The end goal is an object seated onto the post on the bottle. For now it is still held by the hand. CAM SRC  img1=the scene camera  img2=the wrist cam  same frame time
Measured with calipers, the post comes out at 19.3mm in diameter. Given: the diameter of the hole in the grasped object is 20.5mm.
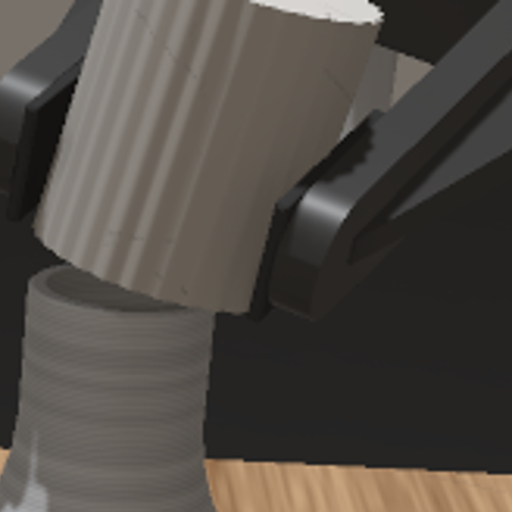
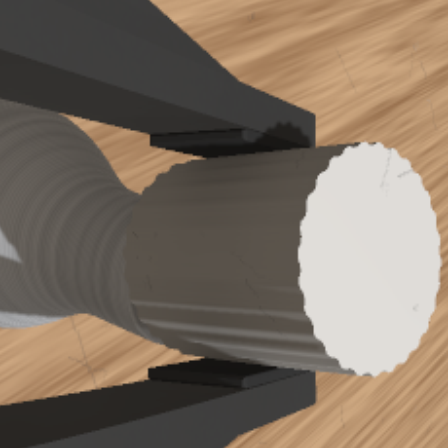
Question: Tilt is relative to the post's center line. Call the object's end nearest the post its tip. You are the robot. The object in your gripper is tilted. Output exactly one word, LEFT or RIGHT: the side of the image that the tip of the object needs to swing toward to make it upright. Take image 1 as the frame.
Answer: RIGHT

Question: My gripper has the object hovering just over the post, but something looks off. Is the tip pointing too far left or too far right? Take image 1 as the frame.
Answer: Too far left.

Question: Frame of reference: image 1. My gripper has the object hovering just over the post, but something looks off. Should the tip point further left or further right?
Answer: Further right.

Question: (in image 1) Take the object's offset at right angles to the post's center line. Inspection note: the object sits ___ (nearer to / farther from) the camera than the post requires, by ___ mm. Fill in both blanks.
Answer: Nearer to, 1.4 mm

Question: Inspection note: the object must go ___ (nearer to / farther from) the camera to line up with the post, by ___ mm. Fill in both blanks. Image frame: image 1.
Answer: Farther from, 1.4 mm

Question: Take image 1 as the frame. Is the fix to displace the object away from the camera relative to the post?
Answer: Yes

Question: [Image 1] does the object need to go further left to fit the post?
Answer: yes
